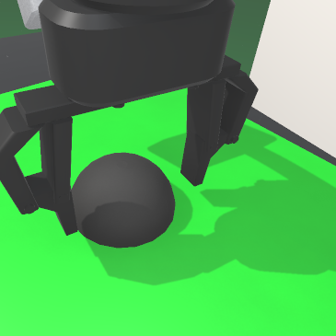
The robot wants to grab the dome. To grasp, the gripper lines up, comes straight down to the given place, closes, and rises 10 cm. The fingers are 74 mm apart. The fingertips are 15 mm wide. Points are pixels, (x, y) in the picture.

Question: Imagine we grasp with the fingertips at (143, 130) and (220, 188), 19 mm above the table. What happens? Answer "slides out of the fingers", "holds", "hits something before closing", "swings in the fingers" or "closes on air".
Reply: closes on air
